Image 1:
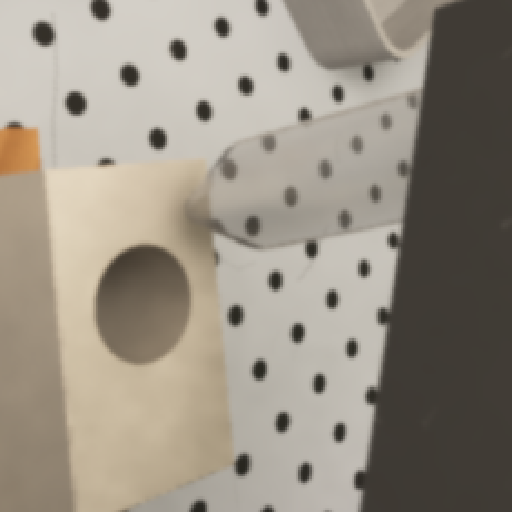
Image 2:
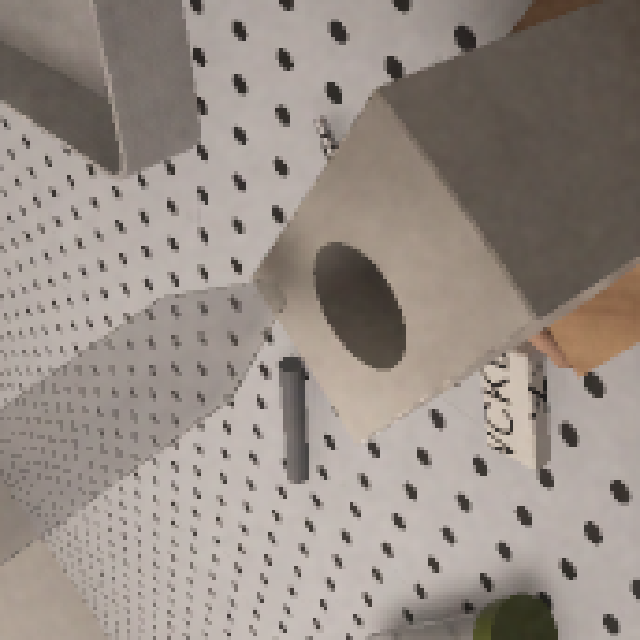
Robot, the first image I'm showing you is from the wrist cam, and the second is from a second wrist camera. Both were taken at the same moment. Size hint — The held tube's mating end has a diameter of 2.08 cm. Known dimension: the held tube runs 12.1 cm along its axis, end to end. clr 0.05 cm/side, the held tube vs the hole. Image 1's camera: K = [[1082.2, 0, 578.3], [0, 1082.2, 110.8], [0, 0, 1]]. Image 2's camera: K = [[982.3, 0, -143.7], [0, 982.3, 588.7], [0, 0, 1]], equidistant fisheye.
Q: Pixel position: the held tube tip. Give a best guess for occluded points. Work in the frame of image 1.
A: (195, 209)

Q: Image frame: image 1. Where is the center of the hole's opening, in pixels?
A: (145, 303)

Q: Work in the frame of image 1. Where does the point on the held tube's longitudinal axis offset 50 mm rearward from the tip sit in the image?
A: (383, 163)

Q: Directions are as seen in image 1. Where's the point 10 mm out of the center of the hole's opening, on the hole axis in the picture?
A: (184, 302)

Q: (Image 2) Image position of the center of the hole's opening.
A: (358, 306)

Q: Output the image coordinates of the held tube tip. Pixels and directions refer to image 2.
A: (275, 291)

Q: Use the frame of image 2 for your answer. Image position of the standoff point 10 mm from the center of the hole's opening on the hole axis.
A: (311, 332)

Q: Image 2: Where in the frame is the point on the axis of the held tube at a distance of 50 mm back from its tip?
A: (45, 455)

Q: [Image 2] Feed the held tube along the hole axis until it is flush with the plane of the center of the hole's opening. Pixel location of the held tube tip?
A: (285, 286)

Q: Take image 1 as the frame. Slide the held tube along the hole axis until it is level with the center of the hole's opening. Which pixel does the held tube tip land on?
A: (186, 210)

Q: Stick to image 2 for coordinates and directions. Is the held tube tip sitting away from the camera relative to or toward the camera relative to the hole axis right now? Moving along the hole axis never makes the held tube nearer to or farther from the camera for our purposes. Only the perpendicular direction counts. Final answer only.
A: away

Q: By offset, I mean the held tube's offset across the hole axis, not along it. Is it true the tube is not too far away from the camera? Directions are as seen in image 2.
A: No

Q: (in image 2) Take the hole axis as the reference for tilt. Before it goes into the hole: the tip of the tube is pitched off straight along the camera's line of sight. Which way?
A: Toward the lens

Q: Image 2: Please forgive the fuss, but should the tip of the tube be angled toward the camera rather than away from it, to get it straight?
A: No

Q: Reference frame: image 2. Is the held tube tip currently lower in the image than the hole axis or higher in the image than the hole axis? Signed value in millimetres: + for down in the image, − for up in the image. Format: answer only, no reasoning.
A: -8.4

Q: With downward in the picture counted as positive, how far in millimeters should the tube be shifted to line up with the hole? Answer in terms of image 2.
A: +8.4 mm

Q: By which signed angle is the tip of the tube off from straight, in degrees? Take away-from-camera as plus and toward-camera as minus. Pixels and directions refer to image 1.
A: +6°
